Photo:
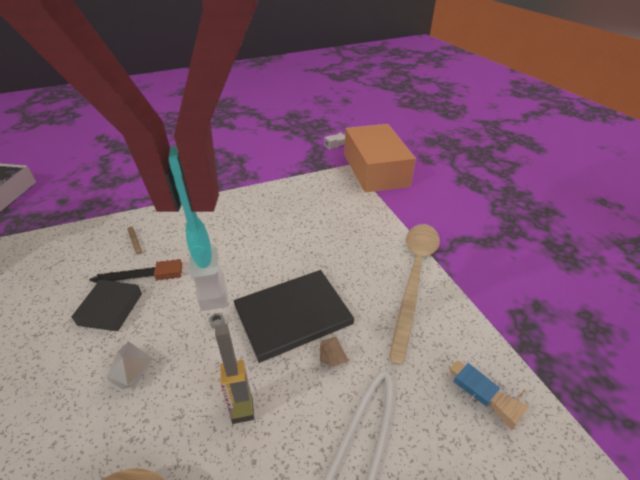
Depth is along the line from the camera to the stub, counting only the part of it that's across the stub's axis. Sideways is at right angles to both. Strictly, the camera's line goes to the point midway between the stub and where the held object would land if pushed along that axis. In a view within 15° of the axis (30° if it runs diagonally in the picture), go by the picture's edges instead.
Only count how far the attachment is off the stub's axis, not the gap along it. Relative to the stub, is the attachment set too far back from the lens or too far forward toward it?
Too far back from the lens, 3.3 mm.

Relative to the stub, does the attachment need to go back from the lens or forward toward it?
Forward toward the lens, 3.3 mm.

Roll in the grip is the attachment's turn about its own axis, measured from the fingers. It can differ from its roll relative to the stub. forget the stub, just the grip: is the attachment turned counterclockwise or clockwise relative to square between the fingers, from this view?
counterclockwise

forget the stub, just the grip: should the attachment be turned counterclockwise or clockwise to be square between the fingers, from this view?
clockwise

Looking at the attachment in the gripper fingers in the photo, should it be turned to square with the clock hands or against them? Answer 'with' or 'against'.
with
